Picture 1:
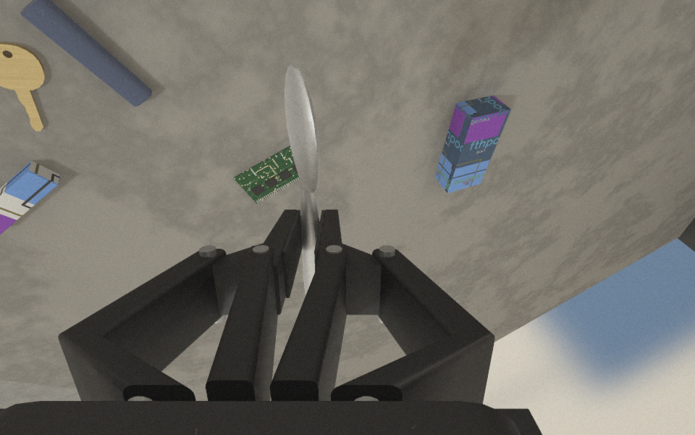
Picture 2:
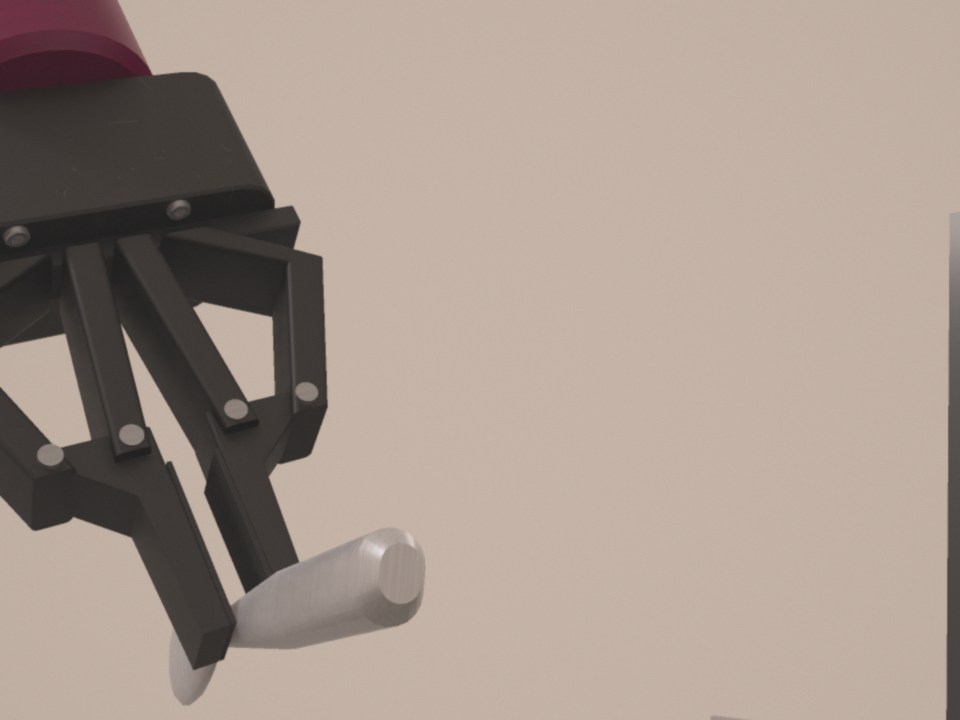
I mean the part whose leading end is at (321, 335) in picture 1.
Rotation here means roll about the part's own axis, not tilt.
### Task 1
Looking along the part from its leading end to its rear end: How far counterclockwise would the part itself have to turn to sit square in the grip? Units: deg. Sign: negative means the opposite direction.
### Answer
24
